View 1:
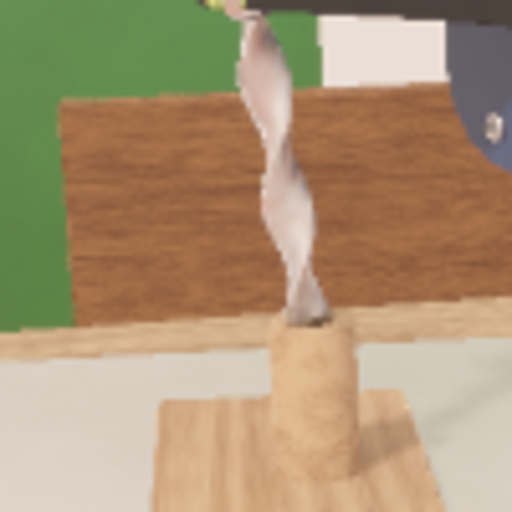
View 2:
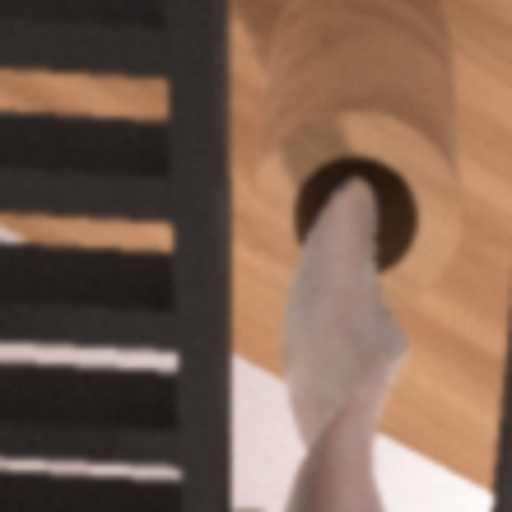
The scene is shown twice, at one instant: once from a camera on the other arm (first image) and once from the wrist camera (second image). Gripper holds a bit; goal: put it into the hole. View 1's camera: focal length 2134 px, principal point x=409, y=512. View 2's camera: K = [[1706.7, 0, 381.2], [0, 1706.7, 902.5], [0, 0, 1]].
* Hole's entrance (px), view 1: x=311, y=321
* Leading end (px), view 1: x=306, y=316
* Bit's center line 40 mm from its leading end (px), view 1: x=263, y=72
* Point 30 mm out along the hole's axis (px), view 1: x=303, y=134
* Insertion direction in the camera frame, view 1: [0.03, 0.95, 0.31]
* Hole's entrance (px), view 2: x=355, y=218
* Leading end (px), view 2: x=346, y=232
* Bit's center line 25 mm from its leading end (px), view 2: x=344, y=497
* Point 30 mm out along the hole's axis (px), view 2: x=345, y=474
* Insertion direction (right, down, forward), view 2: [0.01, -0.74, 0.67]
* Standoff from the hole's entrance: 1 mm
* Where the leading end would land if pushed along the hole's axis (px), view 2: x=346, y=226
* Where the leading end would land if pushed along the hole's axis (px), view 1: x=306, y=321

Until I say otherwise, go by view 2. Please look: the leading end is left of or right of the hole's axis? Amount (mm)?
Left, 1 mm

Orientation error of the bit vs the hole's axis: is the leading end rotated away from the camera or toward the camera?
Toward

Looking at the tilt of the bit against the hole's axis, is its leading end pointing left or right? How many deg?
Left, 1°

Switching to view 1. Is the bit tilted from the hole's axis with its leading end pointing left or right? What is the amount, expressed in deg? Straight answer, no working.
Right, 7°

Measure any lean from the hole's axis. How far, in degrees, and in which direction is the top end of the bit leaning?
7° to the left
